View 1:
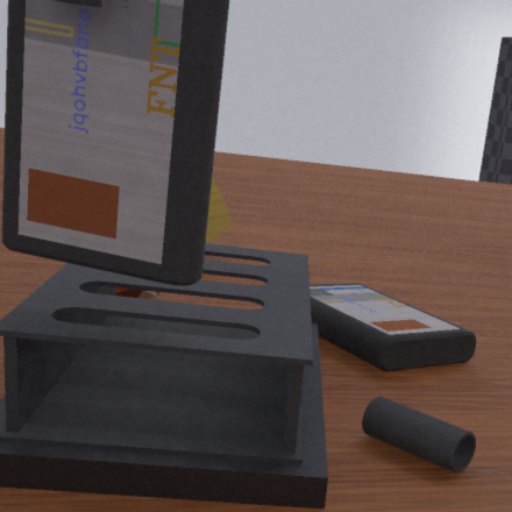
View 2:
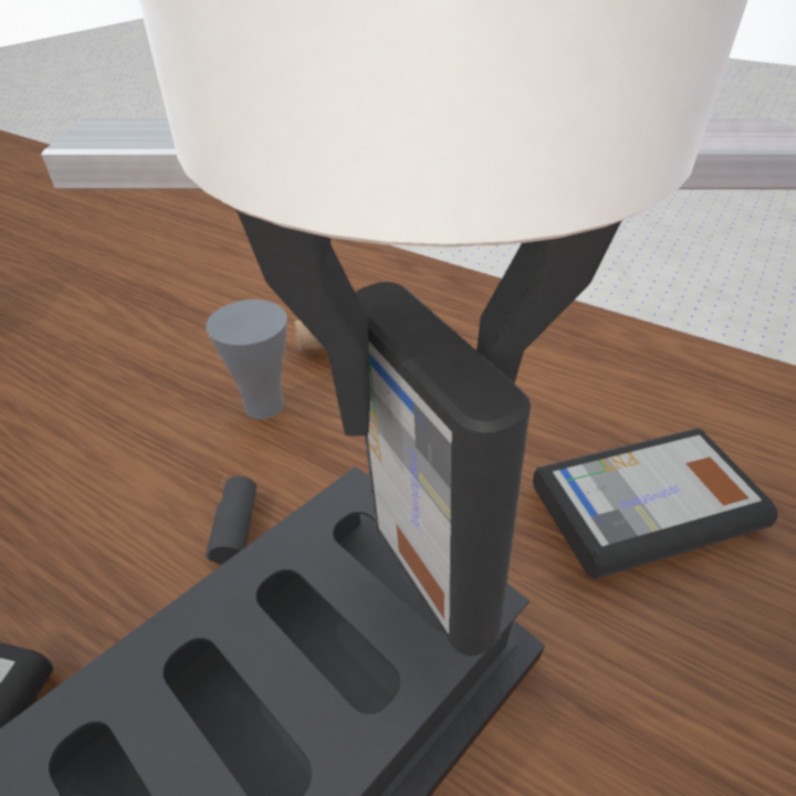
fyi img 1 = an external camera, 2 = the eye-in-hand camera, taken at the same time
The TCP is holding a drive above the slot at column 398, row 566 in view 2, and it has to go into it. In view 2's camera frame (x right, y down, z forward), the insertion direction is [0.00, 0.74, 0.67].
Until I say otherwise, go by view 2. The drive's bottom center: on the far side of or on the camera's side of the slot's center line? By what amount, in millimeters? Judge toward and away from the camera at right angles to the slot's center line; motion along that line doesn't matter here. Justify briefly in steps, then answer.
View 2: bottom at [433, 574], slot at [398, 566]
View 1: bottom at [102, 265], slot at [158, 323]
Let g be the gap along the axis, d the offset away from view 2's camera, and s the offset to the right in view 2
s ≈ 10.6 mm
In view 2 it looks -2.3 mm out along the axis: 0.53 g + 0.85 d - 0.04 s = -2.3
In view 1 it looks 14.2 mm out along the axis: 0.96 g - 0.23 d - 0.15 s = 14.2
Solving: g = 13.9 mm, d = -10.8 mm
Answer: 10.8 mm to the camera's side
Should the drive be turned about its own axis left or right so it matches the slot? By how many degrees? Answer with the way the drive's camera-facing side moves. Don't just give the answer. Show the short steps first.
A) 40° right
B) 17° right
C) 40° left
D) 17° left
Across its bottom, its midline runs from [415, 584] to [450, 565]
Matched to the slot, that would run from [419, 588] to [446, 561]
So it's rolled about 17° left
Answer: B
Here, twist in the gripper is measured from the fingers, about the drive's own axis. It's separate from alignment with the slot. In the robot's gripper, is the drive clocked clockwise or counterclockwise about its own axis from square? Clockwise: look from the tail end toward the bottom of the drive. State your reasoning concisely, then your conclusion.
Across its bottom, its midline runs from [415, 584] to [450, 565]
Square in the fingers, that would run from [413, 575] to [453, 574]
So it's rolled about 29° counterclockwise
Answer: counterclockwise
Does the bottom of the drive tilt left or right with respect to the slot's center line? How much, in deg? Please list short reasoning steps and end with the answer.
Bottom at [433, 574]
50 mm back along its center line: [430, 457]
If it were straight, that would be at [441, 458]
The difference has a component of 11.0 px left
At about 4.29 px/mm, that's 11.0 / 4.29 = 2.6 mm
Its tail end leans asin(2.6 / 50) = 3° that way, so its bottom points right
Answer: 3° right
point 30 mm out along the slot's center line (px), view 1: [163, 211]
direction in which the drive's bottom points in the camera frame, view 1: [-0.18, 0.93, 0.32]
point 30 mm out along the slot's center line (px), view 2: [398, 508]
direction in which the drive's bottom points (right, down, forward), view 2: [0.05, 0.75, 0.66]
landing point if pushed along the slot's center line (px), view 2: [431, 599]
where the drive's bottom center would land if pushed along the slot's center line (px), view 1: [101, 316]
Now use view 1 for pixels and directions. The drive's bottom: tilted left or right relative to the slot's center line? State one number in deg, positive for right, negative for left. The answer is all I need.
-3
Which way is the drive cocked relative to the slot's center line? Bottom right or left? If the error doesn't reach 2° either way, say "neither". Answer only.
left
